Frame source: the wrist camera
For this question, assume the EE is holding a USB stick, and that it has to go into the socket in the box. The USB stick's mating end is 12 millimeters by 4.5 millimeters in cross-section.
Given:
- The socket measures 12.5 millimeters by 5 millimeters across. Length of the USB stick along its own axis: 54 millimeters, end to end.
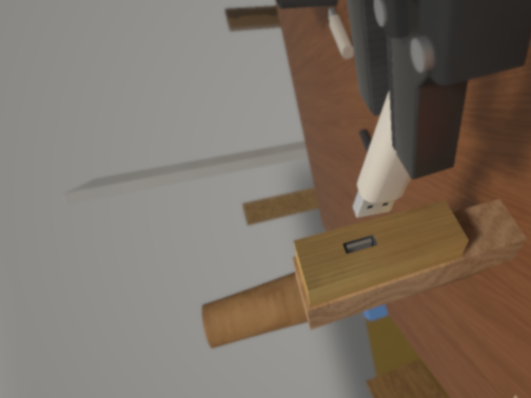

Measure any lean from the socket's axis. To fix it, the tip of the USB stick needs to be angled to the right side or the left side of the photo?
It needs to be angled to the right side.

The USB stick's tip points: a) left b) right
a

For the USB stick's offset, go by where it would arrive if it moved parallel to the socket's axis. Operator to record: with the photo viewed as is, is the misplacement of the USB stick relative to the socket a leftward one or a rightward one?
Rightward

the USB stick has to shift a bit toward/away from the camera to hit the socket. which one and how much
away, 0.8 mm

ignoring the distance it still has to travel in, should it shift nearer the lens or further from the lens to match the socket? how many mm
further from the lens, 0.8 mm

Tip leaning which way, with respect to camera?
Away from the camera.

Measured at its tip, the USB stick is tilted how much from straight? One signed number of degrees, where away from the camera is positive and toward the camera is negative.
+3°
